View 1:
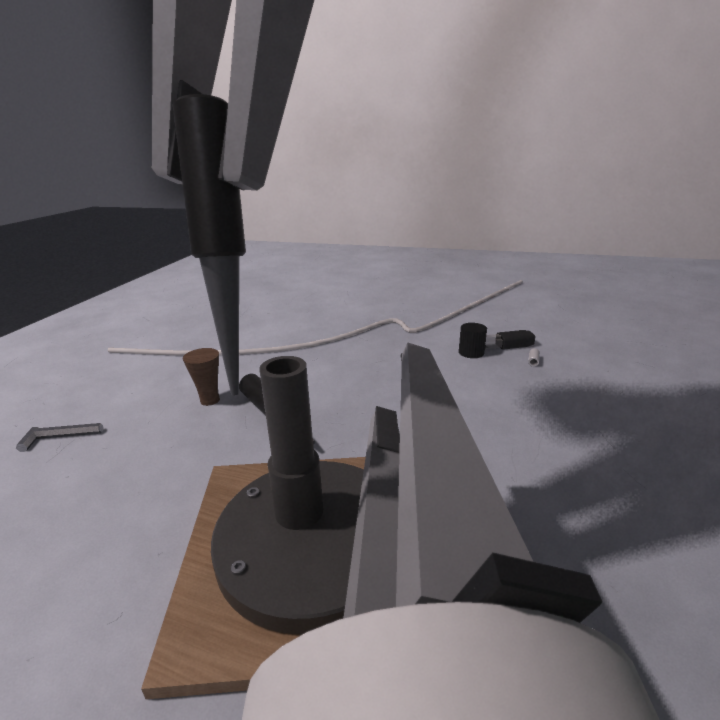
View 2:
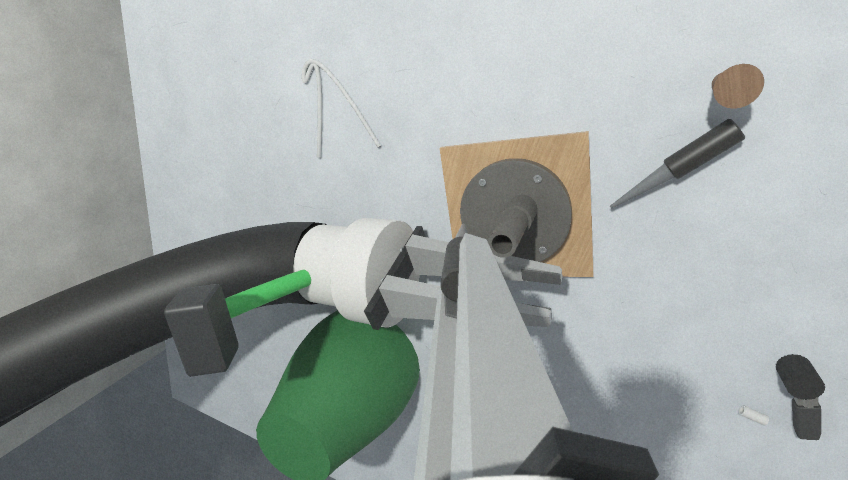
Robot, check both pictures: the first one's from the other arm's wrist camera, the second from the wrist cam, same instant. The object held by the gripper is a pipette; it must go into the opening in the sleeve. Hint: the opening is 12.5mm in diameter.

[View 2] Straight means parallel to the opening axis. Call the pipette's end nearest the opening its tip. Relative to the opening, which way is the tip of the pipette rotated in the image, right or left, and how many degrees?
Left, 15 degrees
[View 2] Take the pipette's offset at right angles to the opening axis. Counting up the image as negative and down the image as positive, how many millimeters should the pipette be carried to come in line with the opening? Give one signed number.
+9.6 mm
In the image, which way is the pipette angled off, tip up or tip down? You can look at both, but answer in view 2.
Tip down
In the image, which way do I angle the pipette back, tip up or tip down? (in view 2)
Tip up
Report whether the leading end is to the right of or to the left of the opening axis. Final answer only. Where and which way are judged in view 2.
left
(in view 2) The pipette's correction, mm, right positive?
23.8 mm
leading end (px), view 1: (235, 394)
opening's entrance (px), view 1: (283, 366)
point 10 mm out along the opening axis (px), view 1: (280, 341)
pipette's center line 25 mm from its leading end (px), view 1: (226, 316)
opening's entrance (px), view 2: (501, 244)
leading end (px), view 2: (463, 225)
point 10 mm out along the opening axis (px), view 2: (498, 250)
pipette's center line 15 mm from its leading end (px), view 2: (462, 233)
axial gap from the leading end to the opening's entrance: 2.1 mm
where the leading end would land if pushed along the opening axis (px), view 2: (464, 224)
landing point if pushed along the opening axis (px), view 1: (235, 399)
